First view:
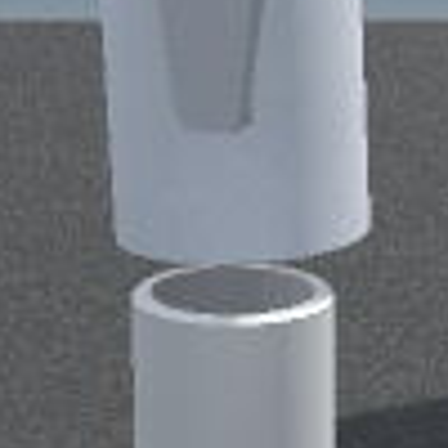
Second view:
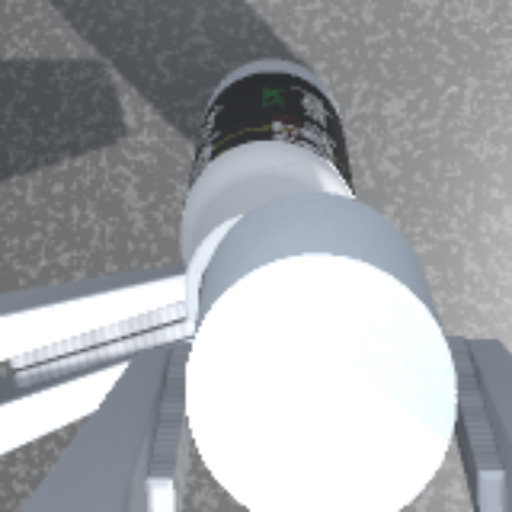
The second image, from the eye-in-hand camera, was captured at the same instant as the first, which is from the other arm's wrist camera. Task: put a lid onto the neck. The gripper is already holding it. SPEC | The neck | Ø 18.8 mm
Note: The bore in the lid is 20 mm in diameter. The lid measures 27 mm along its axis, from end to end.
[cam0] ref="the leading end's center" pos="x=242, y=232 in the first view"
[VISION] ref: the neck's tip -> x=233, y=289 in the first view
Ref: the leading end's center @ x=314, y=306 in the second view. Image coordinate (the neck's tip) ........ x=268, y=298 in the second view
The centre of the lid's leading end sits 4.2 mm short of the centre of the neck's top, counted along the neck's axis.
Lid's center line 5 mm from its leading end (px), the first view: x=240, y=181
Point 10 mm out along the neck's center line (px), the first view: x=232, y=185
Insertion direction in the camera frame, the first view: [0.01, 0.98, 0.17]
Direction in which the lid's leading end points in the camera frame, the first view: [0.05, 0.99, 0.16]
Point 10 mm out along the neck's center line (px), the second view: x=268, y=330
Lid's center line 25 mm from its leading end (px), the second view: x=320, y=385
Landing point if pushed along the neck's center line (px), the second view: x=313, y=293
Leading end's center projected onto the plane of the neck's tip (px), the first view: x=243, y=275
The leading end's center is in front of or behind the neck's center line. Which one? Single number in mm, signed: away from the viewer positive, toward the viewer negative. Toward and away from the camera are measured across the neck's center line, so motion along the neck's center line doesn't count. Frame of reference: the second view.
-0.5
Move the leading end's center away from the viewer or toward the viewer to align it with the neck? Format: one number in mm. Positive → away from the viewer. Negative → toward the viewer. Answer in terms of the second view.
0.5
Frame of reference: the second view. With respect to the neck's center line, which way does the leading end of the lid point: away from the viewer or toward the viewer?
Away
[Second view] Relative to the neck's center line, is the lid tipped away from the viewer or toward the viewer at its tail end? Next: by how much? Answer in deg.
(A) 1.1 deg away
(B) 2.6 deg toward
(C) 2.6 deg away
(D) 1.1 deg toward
B
